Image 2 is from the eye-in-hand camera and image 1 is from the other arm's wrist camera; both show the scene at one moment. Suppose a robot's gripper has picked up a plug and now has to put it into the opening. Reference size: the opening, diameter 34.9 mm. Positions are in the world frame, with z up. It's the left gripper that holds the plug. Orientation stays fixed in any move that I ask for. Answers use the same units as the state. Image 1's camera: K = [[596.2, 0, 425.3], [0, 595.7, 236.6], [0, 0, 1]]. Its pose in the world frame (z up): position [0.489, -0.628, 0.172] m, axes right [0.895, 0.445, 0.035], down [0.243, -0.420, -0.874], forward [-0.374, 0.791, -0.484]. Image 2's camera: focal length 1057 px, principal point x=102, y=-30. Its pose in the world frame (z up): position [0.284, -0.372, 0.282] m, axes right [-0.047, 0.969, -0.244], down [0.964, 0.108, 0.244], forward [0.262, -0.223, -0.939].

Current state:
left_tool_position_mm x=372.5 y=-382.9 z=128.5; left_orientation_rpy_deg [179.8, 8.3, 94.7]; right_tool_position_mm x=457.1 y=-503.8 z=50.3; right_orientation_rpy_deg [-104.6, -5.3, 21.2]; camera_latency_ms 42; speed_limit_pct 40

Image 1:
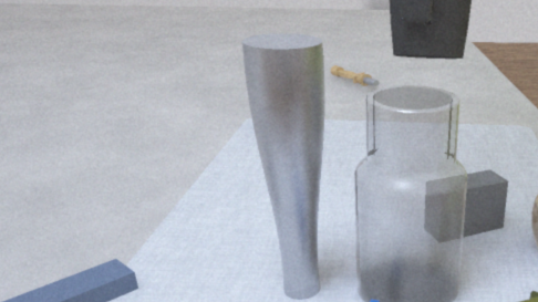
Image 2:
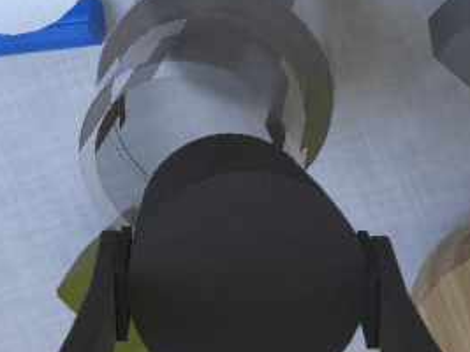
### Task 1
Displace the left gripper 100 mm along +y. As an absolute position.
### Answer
x=372.5 y=-282.9 z=128.5
